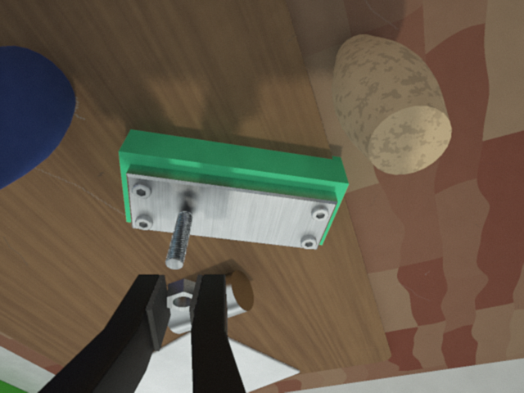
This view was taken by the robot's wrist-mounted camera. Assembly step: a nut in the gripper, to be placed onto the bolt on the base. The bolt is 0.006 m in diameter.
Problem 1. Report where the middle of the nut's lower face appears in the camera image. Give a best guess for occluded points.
[183, 288]
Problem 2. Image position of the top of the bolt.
[174, 264]
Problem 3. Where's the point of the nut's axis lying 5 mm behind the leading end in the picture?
[182, 301]
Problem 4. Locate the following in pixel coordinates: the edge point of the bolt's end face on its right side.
[182, 265]
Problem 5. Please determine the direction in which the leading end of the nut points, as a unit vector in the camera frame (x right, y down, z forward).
[-0.13, -0.66, 0.74]
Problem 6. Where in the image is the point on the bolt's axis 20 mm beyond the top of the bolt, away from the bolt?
[160, 320]
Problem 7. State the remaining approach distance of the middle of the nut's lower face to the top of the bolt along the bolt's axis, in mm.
7 mm
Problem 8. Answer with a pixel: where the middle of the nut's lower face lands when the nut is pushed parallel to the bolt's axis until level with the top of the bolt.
[187, 270]
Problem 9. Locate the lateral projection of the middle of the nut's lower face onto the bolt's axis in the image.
[169, 282]
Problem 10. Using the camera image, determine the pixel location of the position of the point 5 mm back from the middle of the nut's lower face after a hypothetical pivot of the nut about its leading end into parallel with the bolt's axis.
[180, 301]
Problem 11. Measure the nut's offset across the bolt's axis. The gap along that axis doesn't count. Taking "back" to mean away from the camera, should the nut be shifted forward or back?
forward
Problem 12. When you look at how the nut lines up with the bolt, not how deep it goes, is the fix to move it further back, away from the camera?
No
